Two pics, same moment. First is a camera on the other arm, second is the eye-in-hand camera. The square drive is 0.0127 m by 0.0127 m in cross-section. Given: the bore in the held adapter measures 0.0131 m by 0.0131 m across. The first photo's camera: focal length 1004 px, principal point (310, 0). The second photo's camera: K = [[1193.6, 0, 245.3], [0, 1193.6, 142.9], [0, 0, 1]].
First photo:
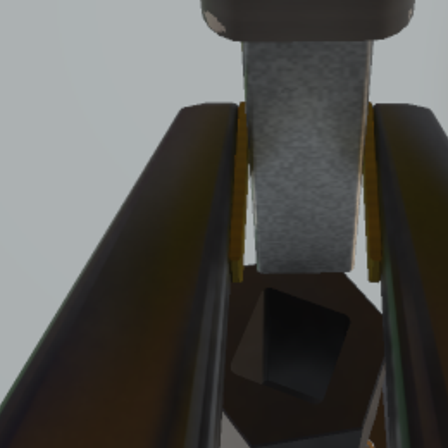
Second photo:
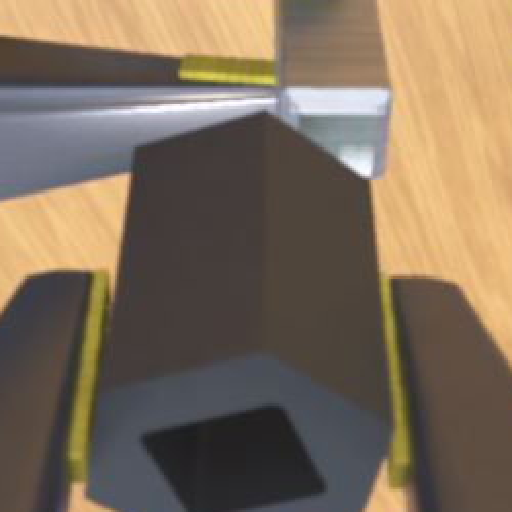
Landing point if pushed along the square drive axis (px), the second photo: (242, 157)
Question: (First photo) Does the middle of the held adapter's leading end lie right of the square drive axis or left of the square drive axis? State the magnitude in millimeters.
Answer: 2 mm left
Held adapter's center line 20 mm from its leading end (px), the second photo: (238, 351)
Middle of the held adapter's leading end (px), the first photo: (291, 343)
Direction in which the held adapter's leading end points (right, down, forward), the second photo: [0.02, -0.61, 0.79]
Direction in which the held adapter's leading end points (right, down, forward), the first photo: [0.04, -0.67, -0.74]
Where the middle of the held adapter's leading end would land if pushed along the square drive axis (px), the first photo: (290, 311)
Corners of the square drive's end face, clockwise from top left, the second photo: (291, 106), (384, 107), (377, 181), (287, 180)
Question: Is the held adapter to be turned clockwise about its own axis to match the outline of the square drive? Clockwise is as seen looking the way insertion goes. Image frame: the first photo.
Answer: Yes
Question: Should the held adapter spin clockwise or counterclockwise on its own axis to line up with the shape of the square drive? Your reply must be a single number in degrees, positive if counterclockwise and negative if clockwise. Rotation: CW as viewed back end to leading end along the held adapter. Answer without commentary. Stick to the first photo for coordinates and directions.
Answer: -21
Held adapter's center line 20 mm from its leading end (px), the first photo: (288, 399)
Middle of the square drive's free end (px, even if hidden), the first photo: (304, 236)
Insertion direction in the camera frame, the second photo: [0.00, -0.59, 0.81]
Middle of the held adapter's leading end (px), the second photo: (242, 213)
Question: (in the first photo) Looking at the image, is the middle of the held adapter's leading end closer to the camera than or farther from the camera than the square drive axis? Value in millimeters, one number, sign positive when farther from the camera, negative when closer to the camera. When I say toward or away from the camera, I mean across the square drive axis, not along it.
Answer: -11
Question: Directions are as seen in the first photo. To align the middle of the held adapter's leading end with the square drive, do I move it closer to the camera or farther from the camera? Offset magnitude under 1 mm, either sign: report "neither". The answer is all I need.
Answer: Farther
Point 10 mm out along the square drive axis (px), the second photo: (340, 199)
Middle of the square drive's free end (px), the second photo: (335, 144)
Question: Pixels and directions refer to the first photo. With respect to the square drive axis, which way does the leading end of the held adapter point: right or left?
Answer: Right
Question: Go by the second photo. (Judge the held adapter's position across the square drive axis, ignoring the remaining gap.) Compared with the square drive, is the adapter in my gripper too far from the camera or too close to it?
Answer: It's too far from the camera.
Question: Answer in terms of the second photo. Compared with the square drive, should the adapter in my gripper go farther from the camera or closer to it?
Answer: It should go closer to the camera.
